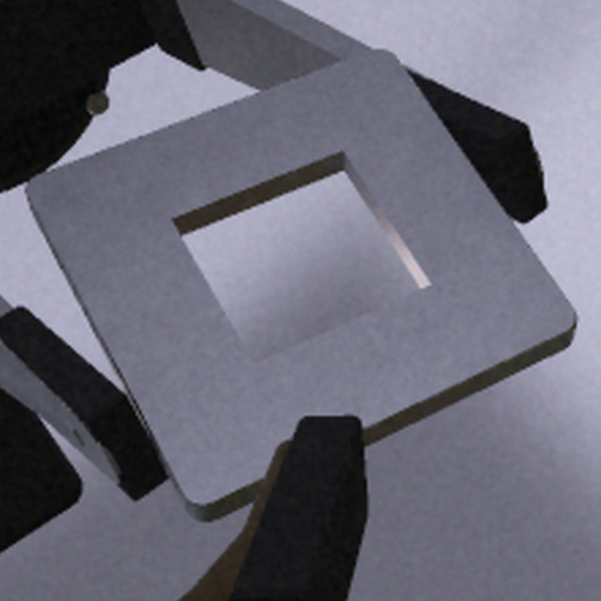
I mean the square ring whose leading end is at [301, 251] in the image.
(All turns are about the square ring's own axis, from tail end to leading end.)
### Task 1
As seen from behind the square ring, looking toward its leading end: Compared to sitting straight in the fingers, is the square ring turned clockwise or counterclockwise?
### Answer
Counterclockwise
